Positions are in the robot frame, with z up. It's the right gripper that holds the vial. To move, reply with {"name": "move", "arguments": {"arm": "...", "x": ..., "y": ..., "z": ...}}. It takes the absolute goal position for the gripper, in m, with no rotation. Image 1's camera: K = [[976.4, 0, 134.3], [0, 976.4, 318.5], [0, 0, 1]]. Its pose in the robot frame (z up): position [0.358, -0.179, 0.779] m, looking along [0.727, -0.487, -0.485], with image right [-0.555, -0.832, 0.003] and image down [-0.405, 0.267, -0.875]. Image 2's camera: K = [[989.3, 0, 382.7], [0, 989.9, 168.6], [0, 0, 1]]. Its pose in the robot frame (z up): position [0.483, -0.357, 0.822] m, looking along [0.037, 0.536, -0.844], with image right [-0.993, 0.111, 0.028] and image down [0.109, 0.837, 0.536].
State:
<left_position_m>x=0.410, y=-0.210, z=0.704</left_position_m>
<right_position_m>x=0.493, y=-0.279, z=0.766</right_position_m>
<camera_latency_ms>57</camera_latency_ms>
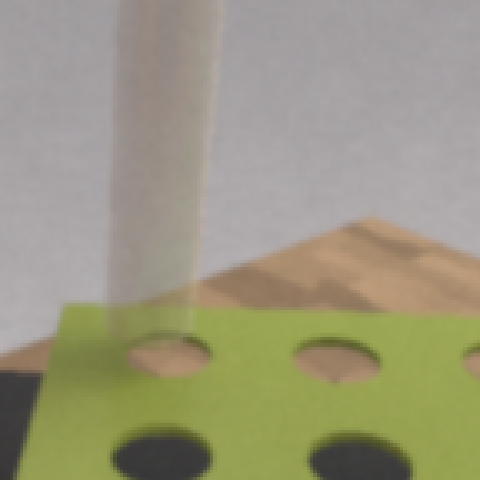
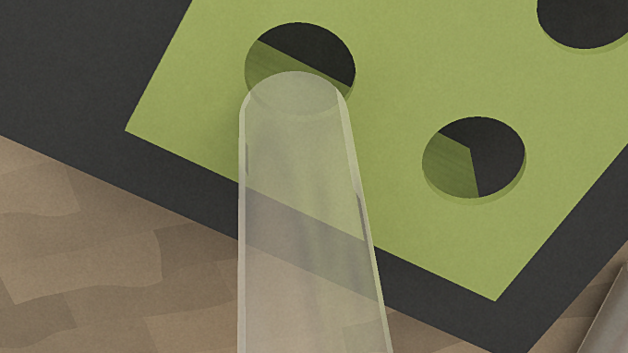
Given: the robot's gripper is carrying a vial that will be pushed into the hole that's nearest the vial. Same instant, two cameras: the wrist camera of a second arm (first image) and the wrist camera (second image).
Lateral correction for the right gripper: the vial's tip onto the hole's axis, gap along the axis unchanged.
{"name": "move", "arguments": {"arm": "right", "x": 0.492, "y": -0.283, "z": 0.766}}
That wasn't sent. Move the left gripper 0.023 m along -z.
{"name": "move", "arguments": {"arm": "left", "x": 0.410, "y": -0.210, "z": 0.681}}
